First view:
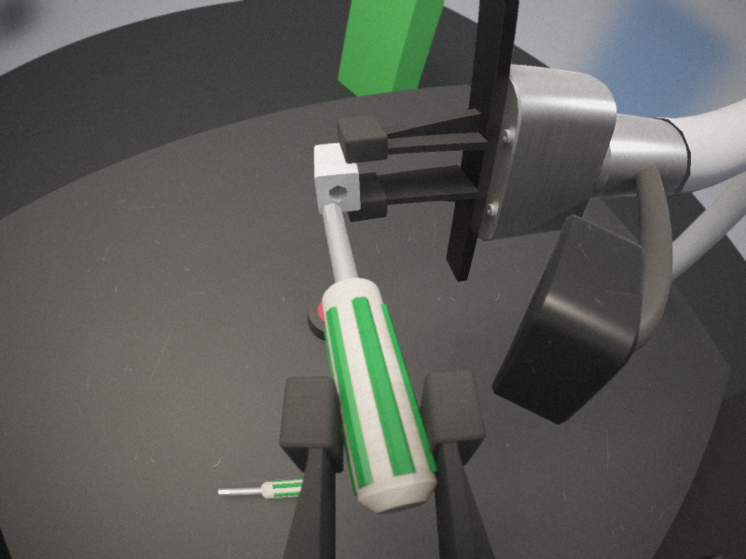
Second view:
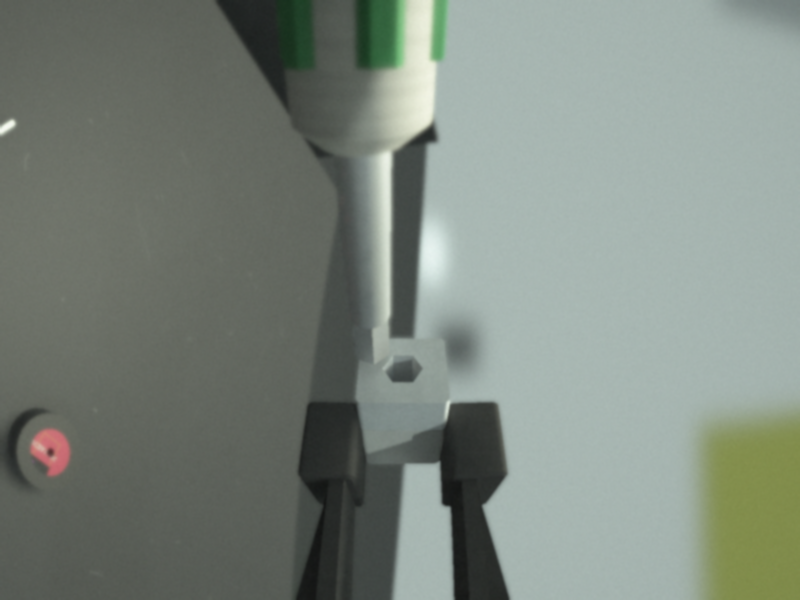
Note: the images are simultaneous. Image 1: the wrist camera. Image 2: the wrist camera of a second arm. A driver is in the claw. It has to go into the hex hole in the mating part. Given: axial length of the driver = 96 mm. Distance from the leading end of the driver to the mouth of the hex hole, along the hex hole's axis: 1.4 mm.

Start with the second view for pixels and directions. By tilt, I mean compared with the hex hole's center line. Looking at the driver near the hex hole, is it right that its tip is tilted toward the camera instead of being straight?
No

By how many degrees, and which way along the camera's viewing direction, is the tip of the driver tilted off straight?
5° away from the camera

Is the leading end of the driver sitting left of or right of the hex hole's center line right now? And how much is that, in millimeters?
Left, 5.4 mm

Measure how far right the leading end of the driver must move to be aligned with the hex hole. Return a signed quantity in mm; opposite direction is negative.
5.4

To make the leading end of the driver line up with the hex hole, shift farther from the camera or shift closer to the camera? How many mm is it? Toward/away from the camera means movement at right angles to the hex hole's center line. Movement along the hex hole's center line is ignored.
Closer, 3.2 mm

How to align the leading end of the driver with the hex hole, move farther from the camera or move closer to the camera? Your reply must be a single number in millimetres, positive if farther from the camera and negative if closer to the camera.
-3.2

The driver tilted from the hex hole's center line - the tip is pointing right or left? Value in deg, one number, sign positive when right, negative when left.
-1

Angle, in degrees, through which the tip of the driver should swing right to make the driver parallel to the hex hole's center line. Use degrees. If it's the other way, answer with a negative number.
1

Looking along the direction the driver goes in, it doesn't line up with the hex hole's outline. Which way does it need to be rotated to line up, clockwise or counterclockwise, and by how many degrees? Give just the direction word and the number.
counterclockwise 18

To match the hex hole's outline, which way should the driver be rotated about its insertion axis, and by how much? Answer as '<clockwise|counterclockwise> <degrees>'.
counterclockwise 18
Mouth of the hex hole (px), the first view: [338, 193]
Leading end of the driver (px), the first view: [331, 210]
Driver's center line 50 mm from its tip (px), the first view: [356, 322]
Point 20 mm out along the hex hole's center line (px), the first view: [342, 230]
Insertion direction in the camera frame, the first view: [-0.14, -0.74, 0.66]
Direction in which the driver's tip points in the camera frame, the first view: [-0.21, -0.71, 0.67]
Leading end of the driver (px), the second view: [371, 350]
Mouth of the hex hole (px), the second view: [402, 368]
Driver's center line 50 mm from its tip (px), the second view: [359, 45]
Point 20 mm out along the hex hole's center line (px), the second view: [402, 278]
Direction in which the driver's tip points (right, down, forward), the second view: [-0.02, 0.70, 0.72]
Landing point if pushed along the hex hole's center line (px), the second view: [371, 356]
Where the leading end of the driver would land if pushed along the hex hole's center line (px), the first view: [331, 207]

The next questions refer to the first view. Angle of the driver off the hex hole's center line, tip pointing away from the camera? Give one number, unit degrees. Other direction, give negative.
1

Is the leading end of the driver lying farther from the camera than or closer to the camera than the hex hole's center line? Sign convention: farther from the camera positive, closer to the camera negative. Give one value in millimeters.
5.7

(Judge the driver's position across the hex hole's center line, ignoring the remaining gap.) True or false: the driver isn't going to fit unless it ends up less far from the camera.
True
